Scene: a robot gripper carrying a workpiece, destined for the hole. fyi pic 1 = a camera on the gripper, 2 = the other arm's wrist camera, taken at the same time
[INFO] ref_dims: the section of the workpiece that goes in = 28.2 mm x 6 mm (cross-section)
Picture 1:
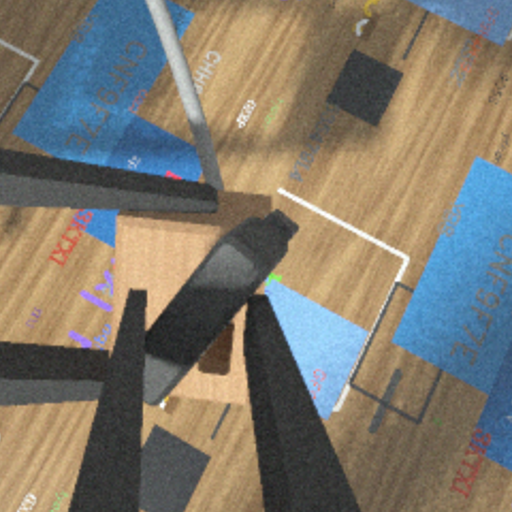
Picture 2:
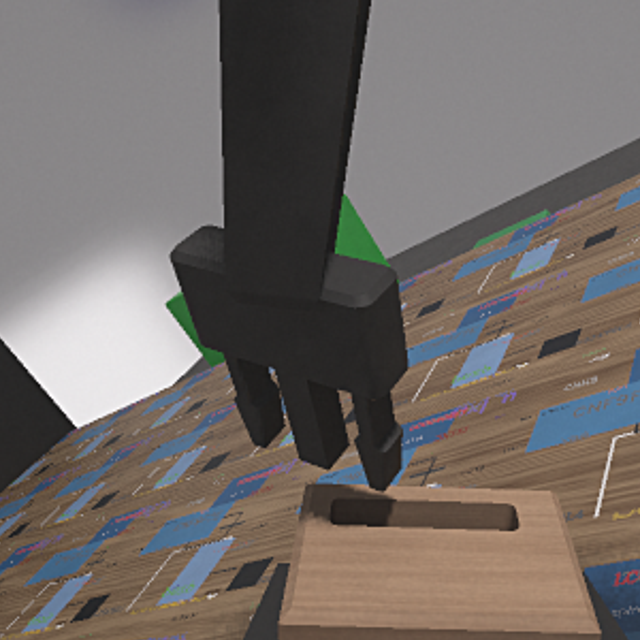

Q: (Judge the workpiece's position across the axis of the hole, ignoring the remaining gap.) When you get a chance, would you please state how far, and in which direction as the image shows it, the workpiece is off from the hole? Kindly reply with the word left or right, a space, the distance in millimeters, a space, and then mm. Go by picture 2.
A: left 16 mm
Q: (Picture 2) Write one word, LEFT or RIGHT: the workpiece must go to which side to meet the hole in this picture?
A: RIGHT
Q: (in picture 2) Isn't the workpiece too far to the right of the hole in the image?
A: No
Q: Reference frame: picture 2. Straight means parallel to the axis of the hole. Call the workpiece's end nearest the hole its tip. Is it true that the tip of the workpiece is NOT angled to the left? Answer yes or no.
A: yes
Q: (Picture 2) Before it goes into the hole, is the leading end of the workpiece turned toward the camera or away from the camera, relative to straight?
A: away
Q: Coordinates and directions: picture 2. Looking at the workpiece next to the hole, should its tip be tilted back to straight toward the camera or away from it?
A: Its tip should be tilted back toward the camera.
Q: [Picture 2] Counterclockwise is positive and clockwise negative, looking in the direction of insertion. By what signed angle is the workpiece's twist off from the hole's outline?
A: -30°
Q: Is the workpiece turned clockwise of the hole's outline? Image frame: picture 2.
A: Yes.
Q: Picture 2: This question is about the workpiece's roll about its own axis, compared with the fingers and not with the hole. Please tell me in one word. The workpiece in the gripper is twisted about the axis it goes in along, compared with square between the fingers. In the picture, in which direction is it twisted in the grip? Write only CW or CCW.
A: CW
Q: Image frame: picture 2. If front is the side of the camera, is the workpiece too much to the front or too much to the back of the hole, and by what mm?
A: Too much to the back, 6 mm.
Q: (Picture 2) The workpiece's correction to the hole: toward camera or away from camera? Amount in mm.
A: Toward camera, 6 mm.
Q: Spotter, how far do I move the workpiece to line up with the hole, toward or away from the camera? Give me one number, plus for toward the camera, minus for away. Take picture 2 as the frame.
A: +6 mm
